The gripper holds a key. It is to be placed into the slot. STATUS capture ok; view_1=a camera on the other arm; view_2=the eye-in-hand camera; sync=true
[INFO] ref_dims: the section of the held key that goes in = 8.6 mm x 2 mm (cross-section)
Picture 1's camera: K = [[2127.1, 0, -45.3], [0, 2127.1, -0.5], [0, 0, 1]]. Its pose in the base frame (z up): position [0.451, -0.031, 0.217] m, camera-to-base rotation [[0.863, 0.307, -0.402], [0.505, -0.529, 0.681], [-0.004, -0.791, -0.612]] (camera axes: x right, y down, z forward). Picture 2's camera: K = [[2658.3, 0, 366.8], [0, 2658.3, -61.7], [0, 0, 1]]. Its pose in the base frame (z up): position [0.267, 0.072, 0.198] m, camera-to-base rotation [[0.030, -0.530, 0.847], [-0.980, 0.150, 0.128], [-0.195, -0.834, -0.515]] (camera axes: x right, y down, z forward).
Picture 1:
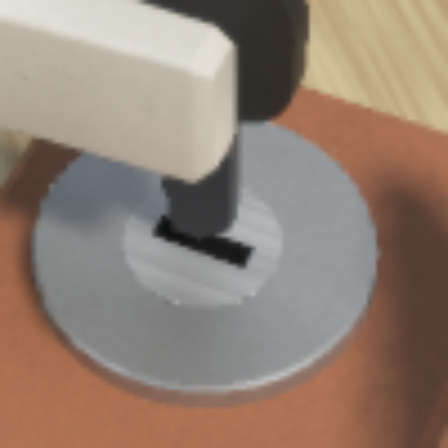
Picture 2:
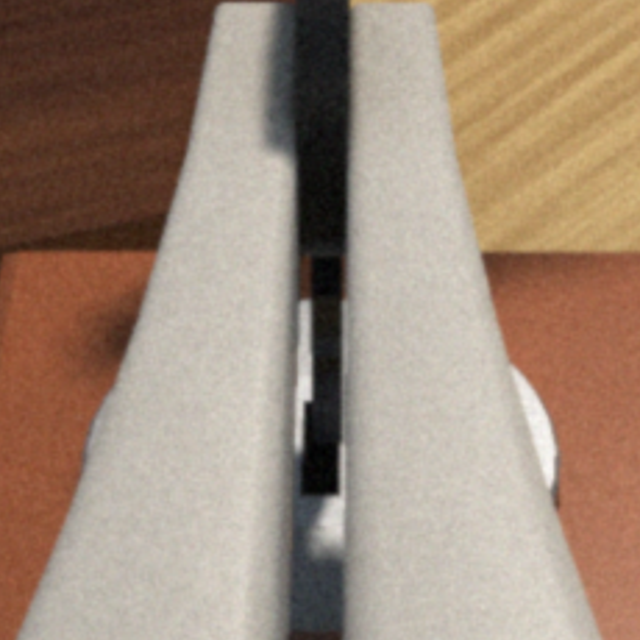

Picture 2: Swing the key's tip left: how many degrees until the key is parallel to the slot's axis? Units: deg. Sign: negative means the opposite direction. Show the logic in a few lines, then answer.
Tip at (328, 430)
30 mm back along its center line: (324, 51)
If it were straight, that would be at (324, 51)
The difference has a component of 0.0 px right
At about 16.76 px/mm, that's 0.0 / 16.76 = 0.0 mm
Its back end leans asin(0.0 / 30) = 0° that way
So: 0

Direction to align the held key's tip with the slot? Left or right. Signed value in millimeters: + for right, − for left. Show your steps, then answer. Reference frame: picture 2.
Tip at (328, 430), slot at (321, 448)
Gap along the axis ≈ 2.5 mm
Pushed straight in, it lands at (328, 458)
Its miss has a component of 7.0 px right
Scale that way ≈ 15.1 px/mm
Offset = 7.0 / 15.1 = 0.5 mm
So: -0.5

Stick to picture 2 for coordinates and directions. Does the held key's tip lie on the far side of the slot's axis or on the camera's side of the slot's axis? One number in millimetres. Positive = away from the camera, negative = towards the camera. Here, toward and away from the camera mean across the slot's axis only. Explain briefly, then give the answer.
Picture 2: tip at (328, 430), slot at (321, 448)
Picture 1: tip at (190, 226), slot at (202, 241)
Let g be the gap along the axis, d the offset away from picture 2's camera, and s the offset to the right in picture 2
s ≈ 0.5 mm
In picture 2 it looks 1.2 mm out along the axis: 0.74 g + 0.68 d = 1.2
In picture 1 it looks -1.1 mm across the axis (right is positive): 0.92 d - 0.4 s = -1.1
Solving: g = 2.5 mm, d = -1.0 mm
So: -1.0

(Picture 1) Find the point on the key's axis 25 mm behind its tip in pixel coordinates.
(185, 47)

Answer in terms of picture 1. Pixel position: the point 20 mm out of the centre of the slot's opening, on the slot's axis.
(200, 104)

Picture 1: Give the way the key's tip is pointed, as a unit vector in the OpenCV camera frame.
[0.10, 0.67, 0.74]

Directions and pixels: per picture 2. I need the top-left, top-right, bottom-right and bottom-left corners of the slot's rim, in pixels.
(303, 401), (341, 401), (340, 497), (300, 497)

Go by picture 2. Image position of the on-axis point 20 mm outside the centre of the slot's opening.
(318, 208)

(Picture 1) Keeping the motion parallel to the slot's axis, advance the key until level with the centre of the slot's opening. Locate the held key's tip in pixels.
(191, 242)
